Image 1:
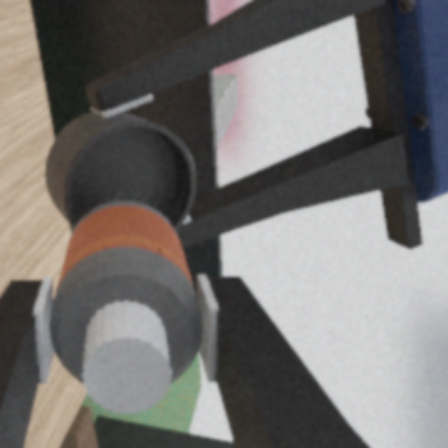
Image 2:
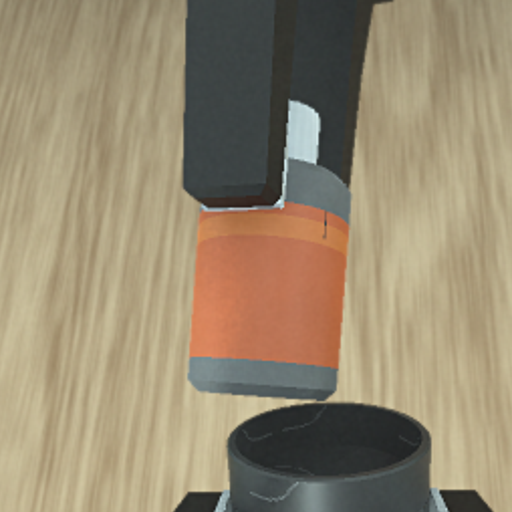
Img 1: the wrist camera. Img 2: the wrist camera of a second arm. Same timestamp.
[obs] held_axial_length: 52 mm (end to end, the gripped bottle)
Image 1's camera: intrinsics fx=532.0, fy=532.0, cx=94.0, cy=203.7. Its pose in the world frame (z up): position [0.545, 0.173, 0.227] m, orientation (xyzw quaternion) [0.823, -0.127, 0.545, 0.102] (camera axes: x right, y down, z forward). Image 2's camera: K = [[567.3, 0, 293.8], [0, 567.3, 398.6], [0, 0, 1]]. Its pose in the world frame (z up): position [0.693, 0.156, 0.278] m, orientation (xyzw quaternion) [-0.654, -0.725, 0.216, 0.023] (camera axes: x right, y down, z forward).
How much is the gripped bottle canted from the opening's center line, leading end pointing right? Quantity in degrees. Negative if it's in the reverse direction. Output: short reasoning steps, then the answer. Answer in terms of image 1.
Leading end at (123, 252)
50 mm back along its center line: (126, 369)
If it were straight, that would be at (226, 359)
The difference has a component of 94.1 px left
At about 5.77 px/mm, that's 94.1 / 5.77 = 16.3 mm
Its tail end leans asin(16.3 / 50) = 19° that way, so its leading end points right
=> 19
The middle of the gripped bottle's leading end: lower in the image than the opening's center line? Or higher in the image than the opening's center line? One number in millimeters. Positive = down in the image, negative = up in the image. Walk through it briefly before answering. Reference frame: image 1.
Leading end at (123, 252), opening at (132, 191)
Gap along the axis ≈ 4.6 mm
Pushed straight in, it lands at (117, 245)
Its miss has a component of 53.4 px down in the image
Scale that way ≈ 3.74 px/mm
Offset = 53.4 / 3.74 = 14.3 mm
=> 14.3
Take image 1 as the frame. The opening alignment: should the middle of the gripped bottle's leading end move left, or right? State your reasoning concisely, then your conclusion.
Leading end at (123, 252), opening at (132, 191)
Gap along the axis ≈ 4.6 mm
Pushed straight in, it lands at (117, 245)
Its miss has a component of 14.2 px left
Scale that way ≈ 3.72 px/mm
Offset = 14.2 / 3.72 = 3.8 mm
=> Right
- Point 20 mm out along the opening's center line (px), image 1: (165, 213)
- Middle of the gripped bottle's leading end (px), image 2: (261, 395)
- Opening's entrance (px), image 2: (327, 434)
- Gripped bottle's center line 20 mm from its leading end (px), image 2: (269, 289)
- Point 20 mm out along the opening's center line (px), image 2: (324, 321)
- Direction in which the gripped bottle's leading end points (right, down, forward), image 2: [-0.08, 1.00, 0.01]
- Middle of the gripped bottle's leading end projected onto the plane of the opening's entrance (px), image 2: (263, 418)
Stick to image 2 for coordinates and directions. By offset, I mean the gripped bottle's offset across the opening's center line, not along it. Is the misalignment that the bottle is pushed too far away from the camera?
Yes
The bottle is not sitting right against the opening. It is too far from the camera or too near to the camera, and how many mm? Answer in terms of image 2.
Too far from the camera, by 9.2 mm.
